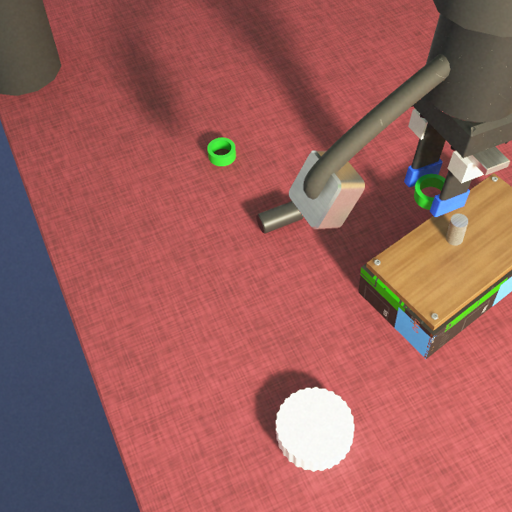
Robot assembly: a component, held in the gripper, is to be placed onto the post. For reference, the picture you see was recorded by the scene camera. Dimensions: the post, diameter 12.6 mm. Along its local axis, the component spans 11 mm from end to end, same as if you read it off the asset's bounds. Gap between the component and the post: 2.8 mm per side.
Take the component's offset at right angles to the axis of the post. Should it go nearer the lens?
Yes
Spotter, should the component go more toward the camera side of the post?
Yes
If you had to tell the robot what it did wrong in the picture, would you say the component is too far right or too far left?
I'd say it's too far left.
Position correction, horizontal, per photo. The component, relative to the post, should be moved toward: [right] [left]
Right
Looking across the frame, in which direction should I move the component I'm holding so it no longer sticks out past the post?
To the right.
